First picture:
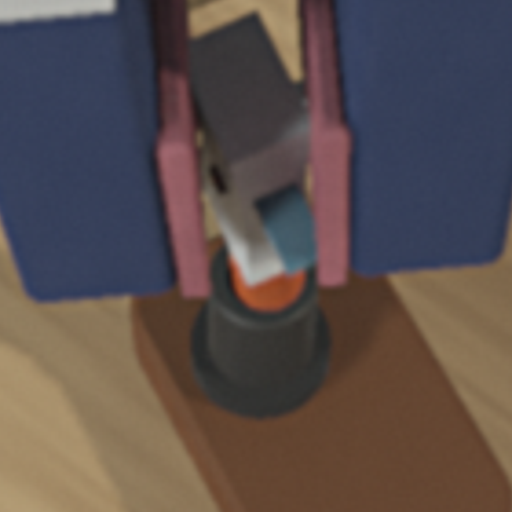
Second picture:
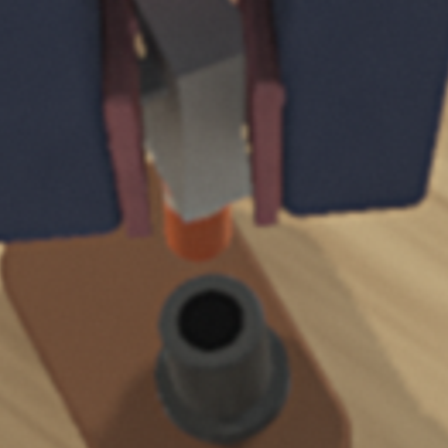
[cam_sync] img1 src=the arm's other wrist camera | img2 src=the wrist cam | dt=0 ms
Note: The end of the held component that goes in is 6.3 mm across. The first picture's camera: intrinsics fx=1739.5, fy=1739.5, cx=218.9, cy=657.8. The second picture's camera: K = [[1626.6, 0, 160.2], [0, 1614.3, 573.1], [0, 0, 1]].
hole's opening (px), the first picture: x=263, y=276
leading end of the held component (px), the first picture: x=269, y=279
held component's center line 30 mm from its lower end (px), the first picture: x=247, y=111
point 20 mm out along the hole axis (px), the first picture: x=267, y=160
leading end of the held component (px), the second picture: x=198, y=236
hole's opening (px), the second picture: x=210, y=320
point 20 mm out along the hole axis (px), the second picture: x=191, y=231
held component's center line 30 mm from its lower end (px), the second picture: x=191, y=40
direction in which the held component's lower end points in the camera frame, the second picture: [0.04, 0.34, 0.94]
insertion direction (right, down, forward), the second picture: [0.12, 0.26, 0.96]
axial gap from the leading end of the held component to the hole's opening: 9 mm
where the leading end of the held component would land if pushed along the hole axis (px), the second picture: x=206, y=274
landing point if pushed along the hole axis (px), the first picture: x=267, y=324
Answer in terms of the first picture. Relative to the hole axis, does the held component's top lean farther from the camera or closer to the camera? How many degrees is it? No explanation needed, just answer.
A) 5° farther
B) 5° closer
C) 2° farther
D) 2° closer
B
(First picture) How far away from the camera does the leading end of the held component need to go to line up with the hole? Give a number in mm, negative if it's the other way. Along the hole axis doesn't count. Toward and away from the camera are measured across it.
5
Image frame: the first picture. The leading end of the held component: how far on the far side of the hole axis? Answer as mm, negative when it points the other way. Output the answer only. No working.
-5
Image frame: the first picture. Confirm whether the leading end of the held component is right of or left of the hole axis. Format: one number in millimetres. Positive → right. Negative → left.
1
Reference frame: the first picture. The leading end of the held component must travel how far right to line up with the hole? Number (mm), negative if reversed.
-1
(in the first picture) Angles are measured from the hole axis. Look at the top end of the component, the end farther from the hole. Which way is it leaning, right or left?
Left
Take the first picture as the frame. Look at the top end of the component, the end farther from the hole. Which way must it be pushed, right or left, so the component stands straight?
Right
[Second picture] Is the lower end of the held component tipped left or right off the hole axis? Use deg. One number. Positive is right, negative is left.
-5
